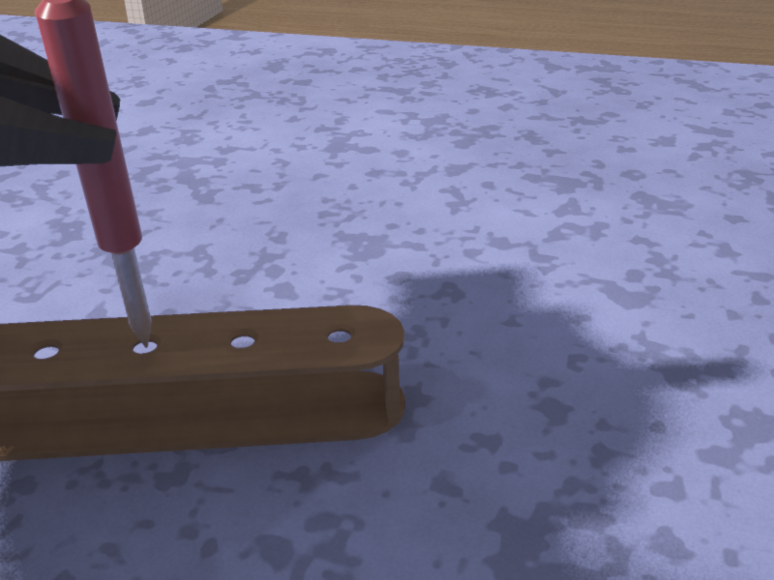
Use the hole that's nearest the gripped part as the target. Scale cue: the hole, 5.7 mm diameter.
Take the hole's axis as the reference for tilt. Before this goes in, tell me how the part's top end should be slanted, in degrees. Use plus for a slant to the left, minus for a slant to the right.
-2°

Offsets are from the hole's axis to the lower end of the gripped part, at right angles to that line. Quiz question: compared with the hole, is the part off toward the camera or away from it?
Toward it

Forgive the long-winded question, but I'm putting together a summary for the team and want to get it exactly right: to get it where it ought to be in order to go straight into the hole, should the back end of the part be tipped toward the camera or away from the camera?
Away
